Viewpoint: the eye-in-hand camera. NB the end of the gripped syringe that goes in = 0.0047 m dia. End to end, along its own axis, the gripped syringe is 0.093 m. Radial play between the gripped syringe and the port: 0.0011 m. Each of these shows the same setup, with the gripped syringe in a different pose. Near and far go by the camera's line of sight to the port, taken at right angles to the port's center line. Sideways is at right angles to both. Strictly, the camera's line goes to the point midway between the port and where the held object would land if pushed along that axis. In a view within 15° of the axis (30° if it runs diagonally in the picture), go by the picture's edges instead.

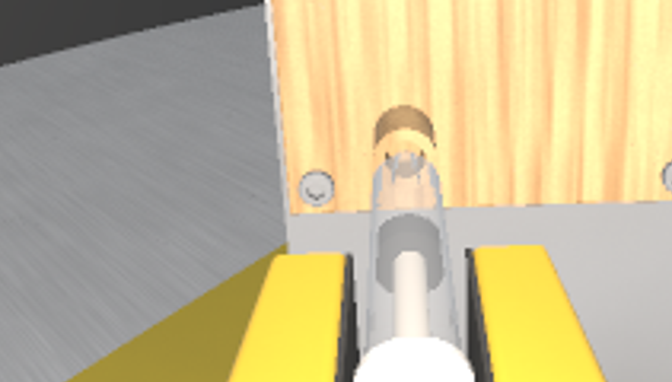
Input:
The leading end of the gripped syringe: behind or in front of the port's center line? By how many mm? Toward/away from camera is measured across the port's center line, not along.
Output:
0 mm
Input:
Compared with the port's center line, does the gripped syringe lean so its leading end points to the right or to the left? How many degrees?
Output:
0°
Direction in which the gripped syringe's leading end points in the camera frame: [0.02, -0.49, 0.87]

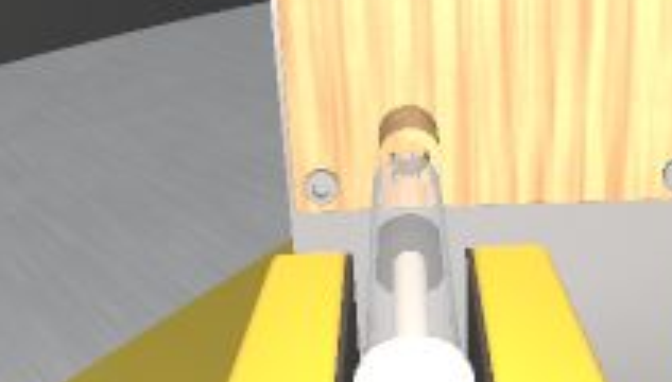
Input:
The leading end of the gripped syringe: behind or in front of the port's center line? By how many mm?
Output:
1 mm in front
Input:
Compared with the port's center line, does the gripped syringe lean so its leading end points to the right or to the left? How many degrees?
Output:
0°
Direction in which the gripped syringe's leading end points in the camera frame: [0.02, -0.49, 0.87]

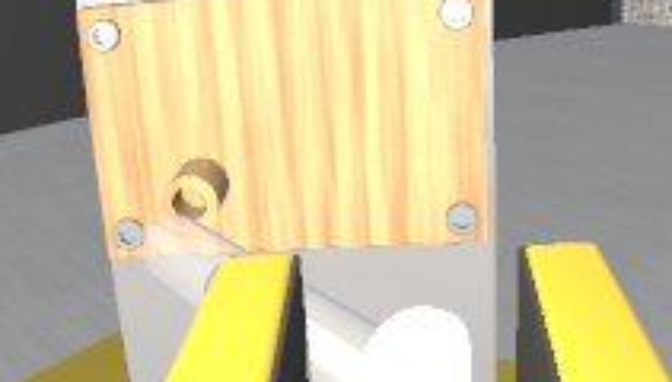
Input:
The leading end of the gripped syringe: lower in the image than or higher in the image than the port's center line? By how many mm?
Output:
3 mm higher
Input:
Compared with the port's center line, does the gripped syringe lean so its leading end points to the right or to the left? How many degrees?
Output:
34° left
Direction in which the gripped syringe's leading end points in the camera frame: [-0.54, -0.29, 0.79]

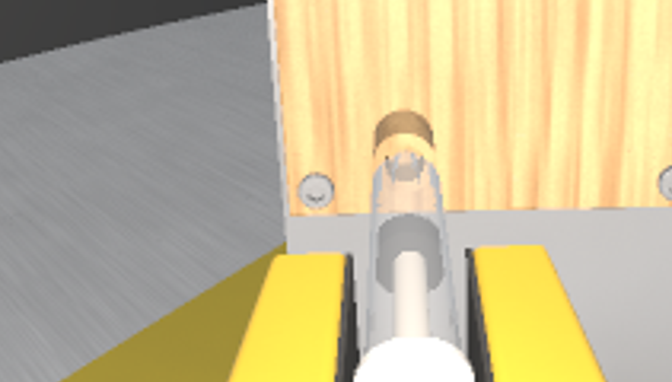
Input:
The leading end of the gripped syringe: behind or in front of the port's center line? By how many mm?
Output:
1 mm in front
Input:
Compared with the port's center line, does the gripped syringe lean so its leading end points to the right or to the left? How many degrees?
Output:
0°
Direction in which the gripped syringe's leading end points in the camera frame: [0.02, -0.49, 0.87]

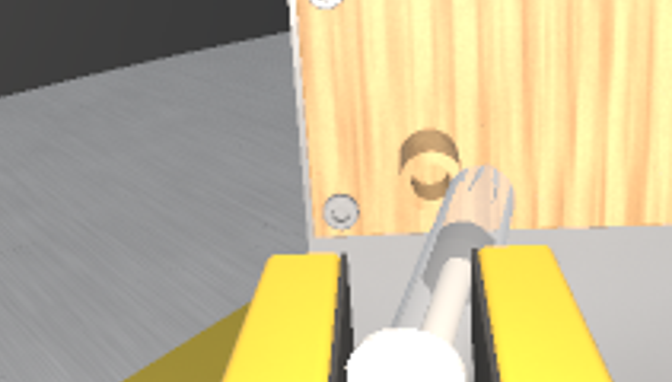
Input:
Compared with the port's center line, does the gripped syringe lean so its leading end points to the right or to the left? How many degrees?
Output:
11° right
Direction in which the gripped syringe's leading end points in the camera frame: [0.21, -0.45, 0.87]

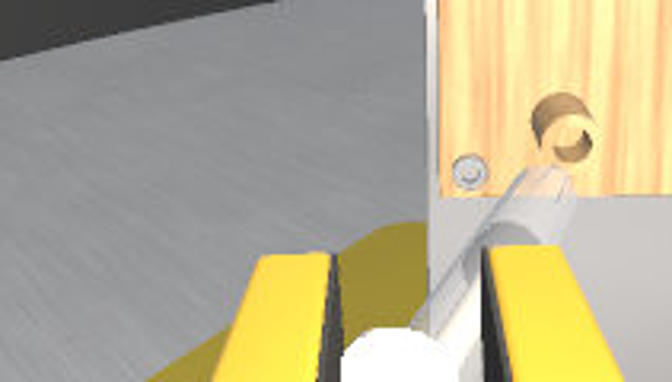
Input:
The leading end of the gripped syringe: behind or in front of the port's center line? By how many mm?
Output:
2 mm behind
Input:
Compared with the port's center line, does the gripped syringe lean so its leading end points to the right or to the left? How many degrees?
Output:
18° right
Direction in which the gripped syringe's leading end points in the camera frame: [0.36, -0.44, 0.82]

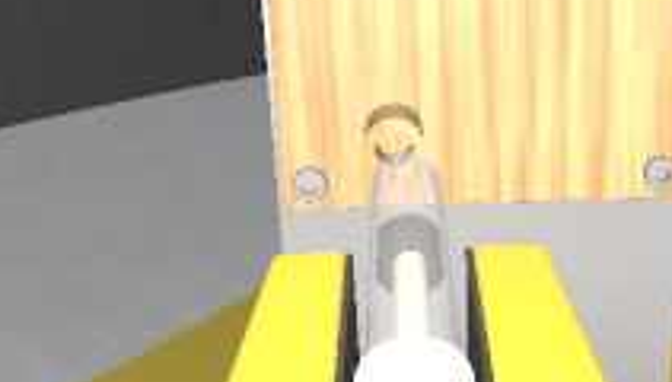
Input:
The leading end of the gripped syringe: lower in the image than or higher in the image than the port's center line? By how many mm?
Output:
0 mm
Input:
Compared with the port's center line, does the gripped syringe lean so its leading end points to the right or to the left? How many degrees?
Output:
0°
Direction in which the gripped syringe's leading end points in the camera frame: [0.02, -0.49, 0.87]

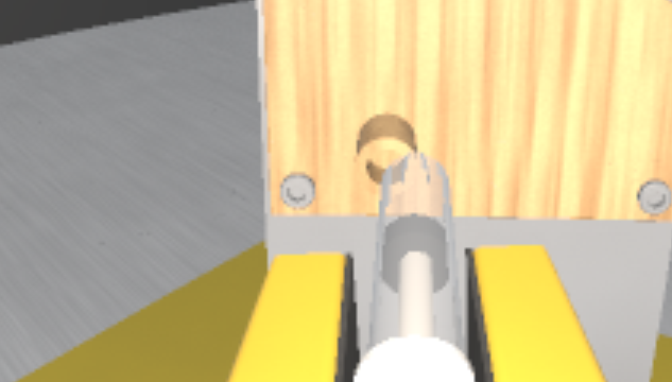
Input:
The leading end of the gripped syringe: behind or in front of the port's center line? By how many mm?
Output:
2 mm in front
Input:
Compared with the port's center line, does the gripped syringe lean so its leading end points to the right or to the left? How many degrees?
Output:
1° right
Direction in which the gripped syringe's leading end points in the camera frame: [0.04, -0.48, 0.87]
